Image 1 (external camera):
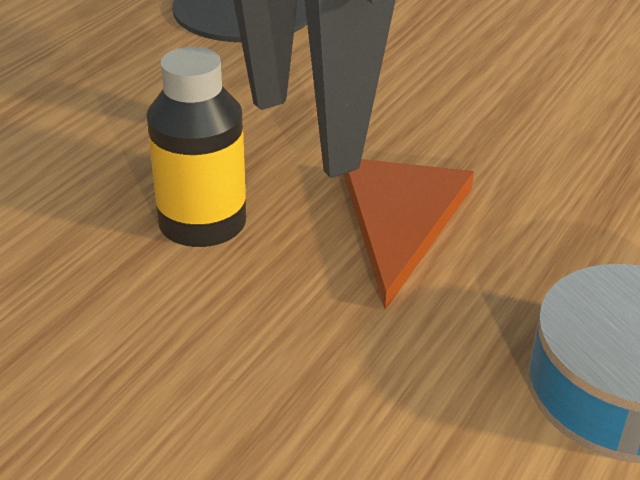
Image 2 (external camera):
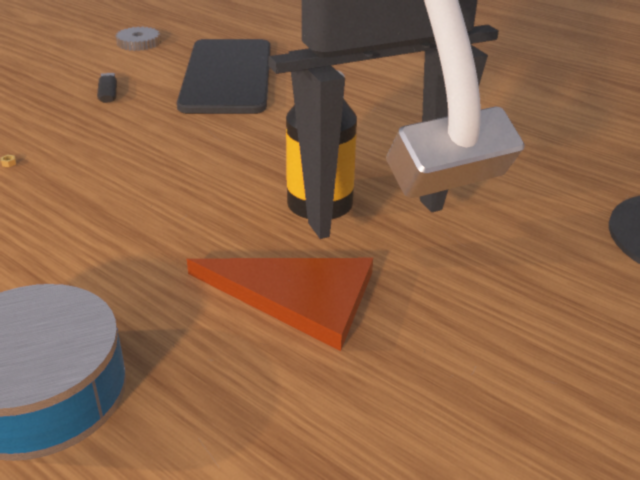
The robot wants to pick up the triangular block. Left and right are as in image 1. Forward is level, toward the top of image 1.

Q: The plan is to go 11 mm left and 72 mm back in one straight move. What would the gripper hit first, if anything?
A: The bottle
